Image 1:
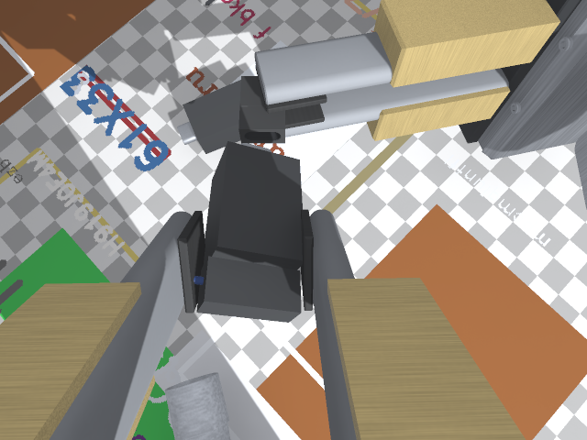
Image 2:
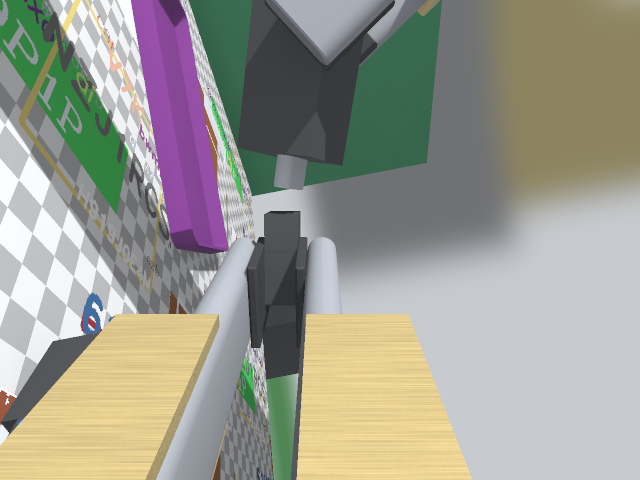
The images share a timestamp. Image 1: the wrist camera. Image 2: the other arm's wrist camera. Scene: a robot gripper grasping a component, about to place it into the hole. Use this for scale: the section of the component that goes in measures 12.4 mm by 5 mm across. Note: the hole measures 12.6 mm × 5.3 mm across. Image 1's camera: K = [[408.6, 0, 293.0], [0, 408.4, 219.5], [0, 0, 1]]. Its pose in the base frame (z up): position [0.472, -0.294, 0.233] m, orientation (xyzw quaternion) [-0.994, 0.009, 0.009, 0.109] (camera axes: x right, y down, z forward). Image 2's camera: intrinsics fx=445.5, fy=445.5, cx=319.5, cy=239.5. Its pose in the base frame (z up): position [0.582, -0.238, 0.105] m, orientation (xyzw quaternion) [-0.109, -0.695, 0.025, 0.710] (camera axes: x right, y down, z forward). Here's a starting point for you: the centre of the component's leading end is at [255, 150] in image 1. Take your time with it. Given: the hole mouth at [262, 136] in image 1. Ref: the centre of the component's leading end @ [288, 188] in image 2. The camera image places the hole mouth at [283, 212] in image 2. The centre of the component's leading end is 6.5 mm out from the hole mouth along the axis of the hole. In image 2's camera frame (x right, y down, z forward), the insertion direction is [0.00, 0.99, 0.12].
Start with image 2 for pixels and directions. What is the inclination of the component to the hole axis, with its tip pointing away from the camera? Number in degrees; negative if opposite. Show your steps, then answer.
Tip at [288, 188]
30 mm back along its center line: [303, 77]
If it were straight, that would be at [287, 76]
The difference has a component of 0.5 px towards the camera
At about 0.92 px/mm, that's 0.5 / 0.92 = 0.5 mm
Its back end leans asin(0.5 / 30) = 1° that way, so its tip points away from the camera
So: 1
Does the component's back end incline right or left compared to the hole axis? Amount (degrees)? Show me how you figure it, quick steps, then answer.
Tip at [288, 188]
30 mm back along its center line: [303, 77]
If it were straight, that would be at [287, 76]
The difference has a component of 15.9 px right
At about 3.71 px/mm, that's 15.9 / 3.71 = 4.3 mm
Its back end leans asin(4.3 / 30) = 8° that way, so its tip points left
So: right, 8 deg
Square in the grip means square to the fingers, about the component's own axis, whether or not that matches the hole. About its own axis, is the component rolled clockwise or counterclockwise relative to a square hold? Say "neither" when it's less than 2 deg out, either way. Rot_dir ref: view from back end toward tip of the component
clockwise
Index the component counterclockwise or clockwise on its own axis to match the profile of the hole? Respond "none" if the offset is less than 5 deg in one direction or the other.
counterclockwise
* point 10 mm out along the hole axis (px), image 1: [262, 160]
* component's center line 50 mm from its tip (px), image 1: [250, 285]
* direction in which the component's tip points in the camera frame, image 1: [-0.02, -0.85, 0.52]
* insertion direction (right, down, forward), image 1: [-0.01, -0.92, 0.40]
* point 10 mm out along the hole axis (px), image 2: [283, 175]
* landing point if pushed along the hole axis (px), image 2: [288, 212]
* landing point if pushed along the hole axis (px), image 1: [255, 134]
